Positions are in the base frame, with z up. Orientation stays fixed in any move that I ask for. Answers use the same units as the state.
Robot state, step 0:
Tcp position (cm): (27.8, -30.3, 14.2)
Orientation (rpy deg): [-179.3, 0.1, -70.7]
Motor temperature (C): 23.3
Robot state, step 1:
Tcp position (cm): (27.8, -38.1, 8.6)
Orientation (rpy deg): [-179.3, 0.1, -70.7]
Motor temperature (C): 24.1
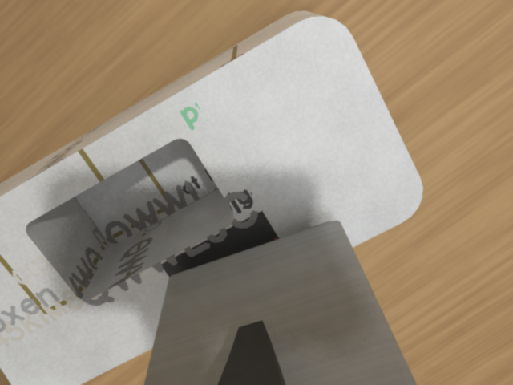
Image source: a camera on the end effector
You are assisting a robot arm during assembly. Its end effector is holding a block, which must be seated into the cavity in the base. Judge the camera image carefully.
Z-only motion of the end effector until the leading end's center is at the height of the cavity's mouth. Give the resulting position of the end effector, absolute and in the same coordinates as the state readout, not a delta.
(27.8, -38.1, 8.0)
